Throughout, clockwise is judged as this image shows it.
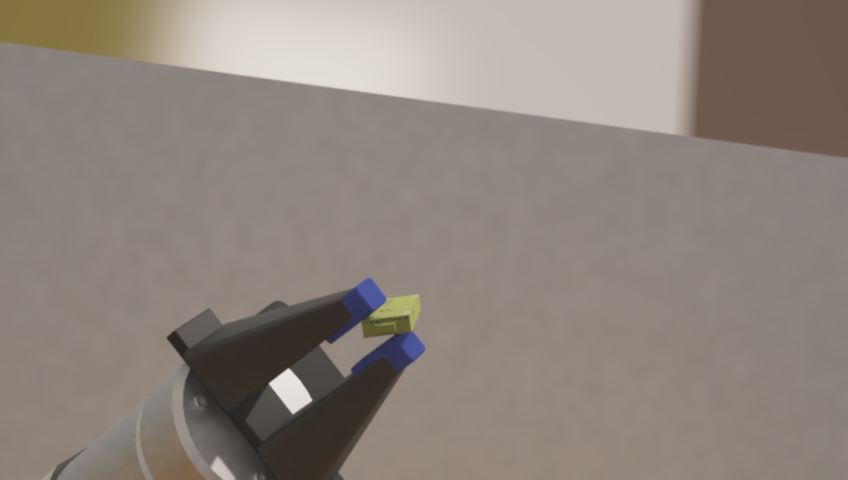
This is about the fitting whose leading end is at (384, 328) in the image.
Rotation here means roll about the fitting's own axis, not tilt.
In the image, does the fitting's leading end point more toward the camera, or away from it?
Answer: toward
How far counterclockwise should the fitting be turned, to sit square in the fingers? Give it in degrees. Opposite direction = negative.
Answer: 30
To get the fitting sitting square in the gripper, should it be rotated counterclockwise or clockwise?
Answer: counterclockwise
